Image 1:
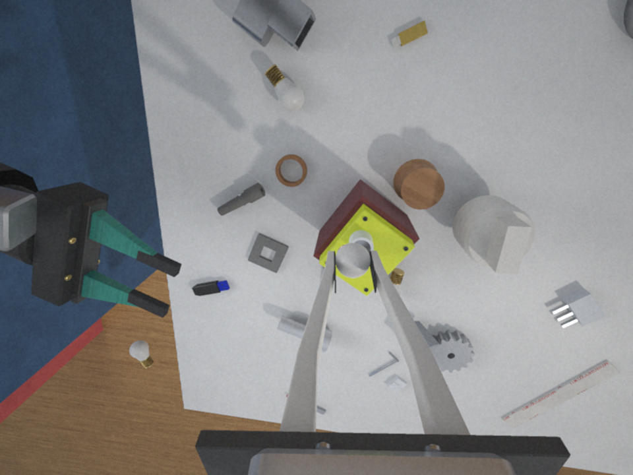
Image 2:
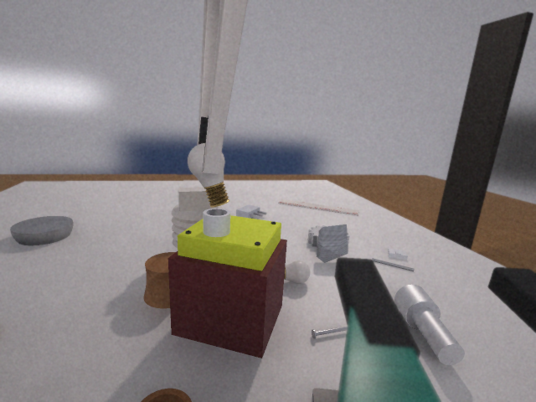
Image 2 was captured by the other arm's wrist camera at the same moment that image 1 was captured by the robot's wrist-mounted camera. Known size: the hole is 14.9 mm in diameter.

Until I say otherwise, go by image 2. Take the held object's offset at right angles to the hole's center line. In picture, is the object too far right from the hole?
Yes

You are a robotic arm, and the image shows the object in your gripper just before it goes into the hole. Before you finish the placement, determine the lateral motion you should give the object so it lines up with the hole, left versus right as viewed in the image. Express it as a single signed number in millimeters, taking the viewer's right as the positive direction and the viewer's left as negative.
-2.0 mm

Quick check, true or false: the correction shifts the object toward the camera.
False

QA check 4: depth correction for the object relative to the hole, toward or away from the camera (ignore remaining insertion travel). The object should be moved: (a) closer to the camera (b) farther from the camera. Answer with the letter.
b

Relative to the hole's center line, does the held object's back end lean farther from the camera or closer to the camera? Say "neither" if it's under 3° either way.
farther

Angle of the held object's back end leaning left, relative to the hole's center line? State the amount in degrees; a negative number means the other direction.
17.9
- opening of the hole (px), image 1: (361, 248)
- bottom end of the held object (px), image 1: (345, 253)
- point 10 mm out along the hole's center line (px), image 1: (361, 254)
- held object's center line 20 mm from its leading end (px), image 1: (350, 257)
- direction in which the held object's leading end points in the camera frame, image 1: [-0.07, -0.13, 0.99]
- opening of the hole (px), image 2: (216, 212)
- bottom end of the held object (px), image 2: (220, 203)
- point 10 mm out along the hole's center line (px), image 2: (217, 198)
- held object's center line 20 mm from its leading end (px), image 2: (210, 175)
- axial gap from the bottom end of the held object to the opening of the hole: 10.0 mm
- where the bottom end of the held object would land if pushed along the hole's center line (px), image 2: (219, 218)
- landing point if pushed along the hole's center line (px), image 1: (345, 247)

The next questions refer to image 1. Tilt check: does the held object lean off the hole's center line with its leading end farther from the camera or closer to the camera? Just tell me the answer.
farther

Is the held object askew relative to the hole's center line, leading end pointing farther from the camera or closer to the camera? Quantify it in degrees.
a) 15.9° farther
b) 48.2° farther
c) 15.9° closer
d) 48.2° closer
a
